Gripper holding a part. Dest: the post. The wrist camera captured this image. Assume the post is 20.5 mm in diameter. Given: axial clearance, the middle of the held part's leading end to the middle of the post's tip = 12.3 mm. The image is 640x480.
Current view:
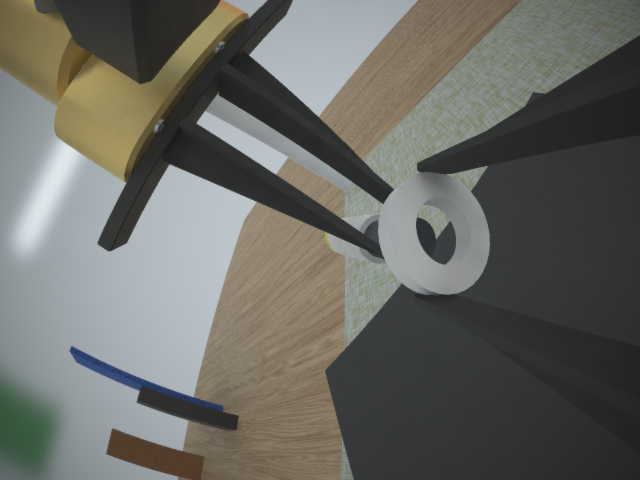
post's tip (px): [416, 241]
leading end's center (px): [431, 236]
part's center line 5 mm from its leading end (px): [438, 233]
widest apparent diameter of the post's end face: 48 px
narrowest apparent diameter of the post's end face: 40 px
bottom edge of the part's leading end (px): [434, 295]
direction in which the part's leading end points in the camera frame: [-0.22, 0.20, 0.95]
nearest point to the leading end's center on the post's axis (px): [432, 242]
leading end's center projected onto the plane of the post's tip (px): [415, 235]
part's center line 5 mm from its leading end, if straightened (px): [438, 236]
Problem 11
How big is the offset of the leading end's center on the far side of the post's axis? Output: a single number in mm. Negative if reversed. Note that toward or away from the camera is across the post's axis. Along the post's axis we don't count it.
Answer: -0.6
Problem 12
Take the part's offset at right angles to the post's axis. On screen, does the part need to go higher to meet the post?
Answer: No
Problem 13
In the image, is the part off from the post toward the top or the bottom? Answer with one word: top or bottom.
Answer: top
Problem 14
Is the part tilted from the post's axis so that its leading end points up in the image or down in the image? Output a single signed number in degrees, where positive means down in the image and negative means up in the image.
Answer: 14
